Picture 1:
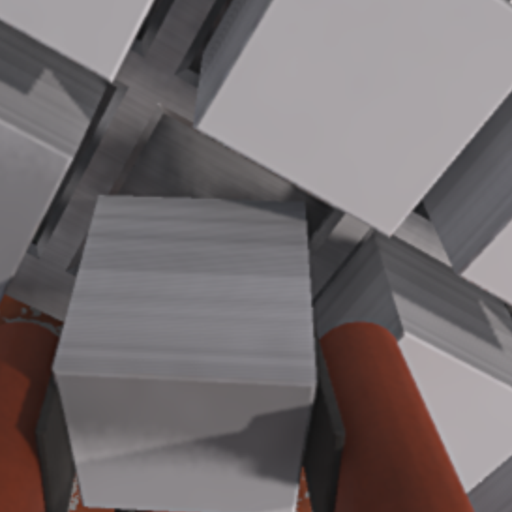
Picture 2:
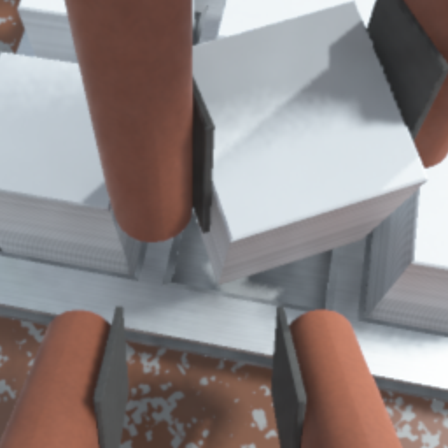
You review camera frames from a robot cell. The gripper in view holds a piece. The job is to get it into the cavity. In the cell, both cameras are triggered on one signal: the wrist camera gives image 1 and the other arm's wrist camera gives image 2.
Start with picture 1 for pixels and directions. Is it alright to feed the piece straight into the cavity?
No. Swing the piece's tail end 10° toward the viewer, pivoting on its leading end. Turn it 29° clockwise, as seen from its tail end. Then guide it straight in.
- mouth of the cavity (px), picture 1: [201, 241]
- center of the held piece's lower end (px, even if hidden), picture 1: [201, 272]
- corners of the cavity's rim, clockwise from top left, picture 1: [162, 115], [336, 212], [233, 345], [76, 269]
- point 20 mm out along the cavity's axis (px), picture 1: [196, 305]
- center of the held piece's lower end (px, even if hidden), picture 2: [265, 193]
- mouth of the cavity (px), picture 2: [260, 224]
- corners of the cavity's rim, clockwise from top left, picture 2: [200, 148], [344, 171], [325, 308], [170, 280]
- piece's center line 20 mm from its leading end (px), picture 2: [280, 154]
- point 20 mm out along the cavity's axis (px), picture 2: [268, 177]
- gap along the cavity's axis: 0.0120 m
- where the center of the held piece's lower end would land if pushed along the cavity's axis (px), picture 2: [260, 220]
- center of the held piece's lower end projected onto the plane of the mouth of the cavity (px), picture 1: [204, 237]
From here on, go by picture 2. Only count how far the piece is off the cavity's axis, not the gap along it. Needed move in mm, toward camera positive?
1.1 mm
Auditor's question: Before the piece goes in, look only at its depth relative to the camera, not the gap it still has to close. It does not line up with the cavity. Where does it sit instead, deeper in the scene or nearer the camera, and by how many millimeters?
Deeper in the scene, 1.1 mm
